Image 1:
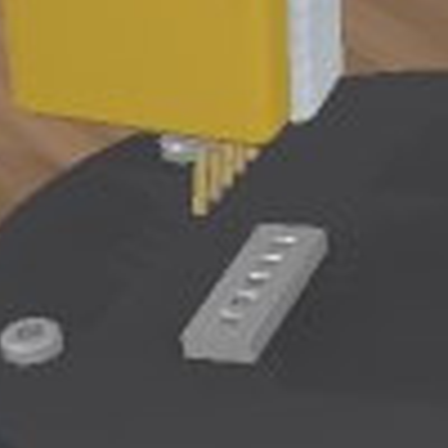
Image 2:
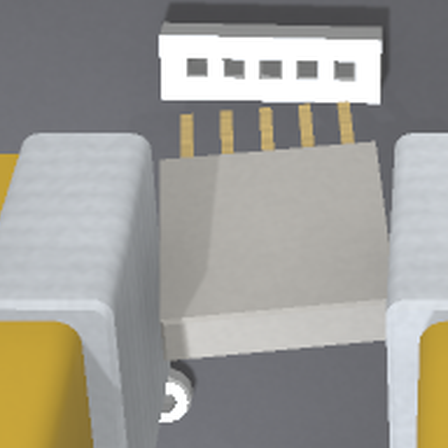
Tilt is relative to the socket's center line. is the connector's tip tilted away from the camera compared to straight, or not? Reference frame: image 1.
no

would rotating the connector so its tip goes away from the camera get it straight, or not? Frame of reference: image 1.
yes

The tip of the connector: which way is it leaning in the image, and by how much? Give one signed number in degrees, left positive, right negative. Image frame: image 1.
12°

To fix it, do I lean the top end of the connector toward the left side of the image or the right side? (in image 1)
Left side

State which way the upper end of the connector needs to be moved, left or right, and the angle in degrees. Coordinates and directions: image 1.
Left, 12 degrees

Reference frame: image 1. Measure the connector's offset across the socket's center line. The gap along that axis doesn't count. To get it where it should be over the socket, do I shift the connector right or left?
right

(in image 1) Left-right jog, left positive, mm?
-1.3 mm

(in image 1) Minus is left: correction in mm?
1.3 mm

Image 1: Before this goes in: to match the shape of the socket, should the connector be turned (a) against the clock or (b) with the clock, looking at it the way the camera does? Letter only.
b

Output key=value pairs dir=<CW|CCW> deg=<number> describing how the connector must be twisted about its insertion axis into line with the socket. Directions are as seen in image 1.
dir=CW deg=2

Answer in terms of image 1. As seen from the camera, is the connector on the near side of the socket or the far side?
far
